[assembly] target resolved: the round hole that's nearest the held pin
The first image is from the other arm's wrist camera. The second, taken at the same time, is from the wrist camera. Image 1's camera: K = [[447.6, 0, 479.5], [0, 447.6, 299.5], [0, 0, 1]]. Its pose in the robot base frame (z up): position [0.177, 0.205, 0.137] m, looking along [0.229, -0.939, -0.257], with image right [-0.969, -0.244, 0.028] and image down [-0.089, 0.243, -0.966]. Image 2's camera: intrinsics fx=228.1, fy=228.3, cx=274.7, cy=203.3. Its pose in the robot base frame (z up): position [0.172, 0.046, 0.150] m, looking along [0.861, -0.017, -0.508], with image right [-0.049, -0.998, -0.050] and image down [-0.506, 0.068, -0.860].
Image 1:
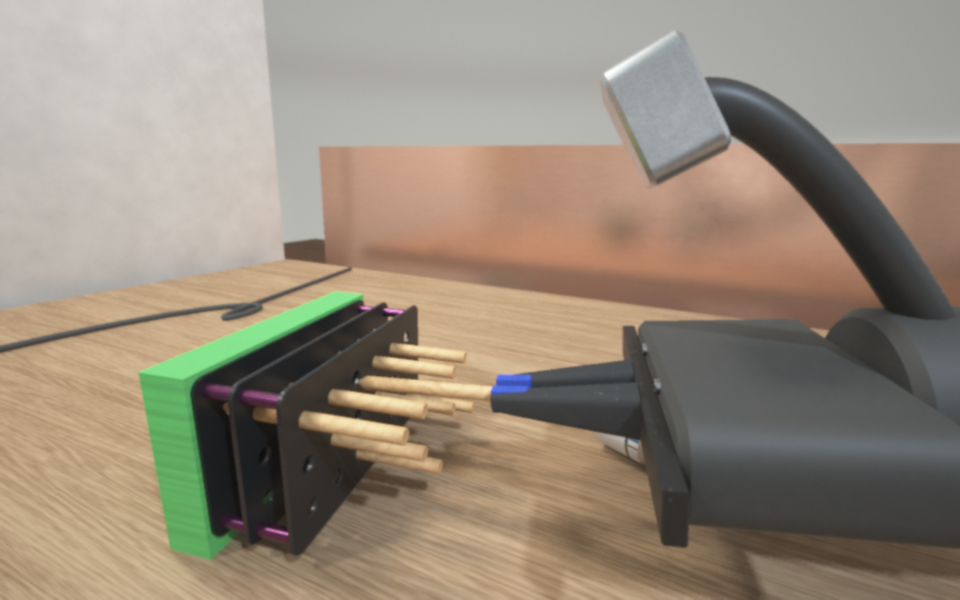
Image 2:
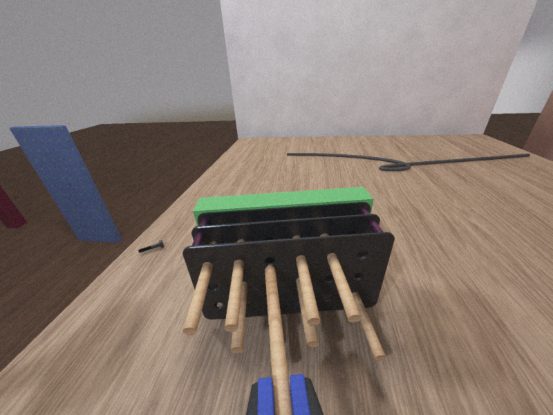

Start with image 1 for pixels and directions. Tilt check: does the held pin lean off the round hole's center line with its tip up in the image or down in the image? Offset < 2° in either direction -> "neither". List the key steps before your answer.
Tip at (359, 382)
50 mm back along its center line: (475, 392)
If it were straight, that would be at (474, 398)
The difference has a component of 6.3 px up in the image
At about 2.58 px/mm, that's 6.3 / 2.58 = 2.4 mm
Its tail end leans asin(2.4 / 50) = 3° that way, so its tip points down in the image
Answer: Down

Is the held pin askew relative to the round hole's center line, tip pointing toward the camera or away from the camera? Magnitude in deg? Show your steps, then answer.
If it were straight, the held pin would be seen about 63° from end-on
It's seen about 65° from end-on
Its tail end leans 65 - 63 = 2° away from the camera, so its tip points toward the camera
Answer: Toward, 2°

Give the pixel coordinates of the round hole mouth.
(356, 378)

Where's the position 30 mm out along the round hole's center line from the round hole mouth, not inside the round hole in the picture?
(423, 387)

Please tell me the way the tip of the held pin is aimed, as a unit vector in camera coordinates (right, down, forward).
[-0.98, -0.05, 0.20]

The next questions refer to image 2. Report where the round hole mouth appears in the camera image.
(270, 261)

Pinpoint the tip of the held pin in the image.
(269, 265)

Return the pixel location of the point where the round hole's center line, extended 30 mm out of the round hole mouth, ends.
(272, 309)

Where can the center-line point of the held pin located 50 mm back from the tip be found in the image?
(278, 360)

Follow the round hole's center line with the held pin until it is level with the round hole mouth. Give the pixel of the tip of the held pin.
(269, 263)

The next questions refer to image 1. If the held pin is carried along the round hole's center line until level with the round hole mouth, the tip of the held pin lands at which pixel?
(356, 381)

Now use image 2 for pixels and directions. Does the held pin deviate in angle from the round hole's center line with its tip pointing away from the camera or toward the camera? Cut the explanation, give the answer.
Away

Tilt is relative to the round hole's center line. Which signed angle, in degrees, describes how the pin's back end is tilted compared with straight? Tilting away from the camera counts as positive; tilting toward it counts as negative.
-2°
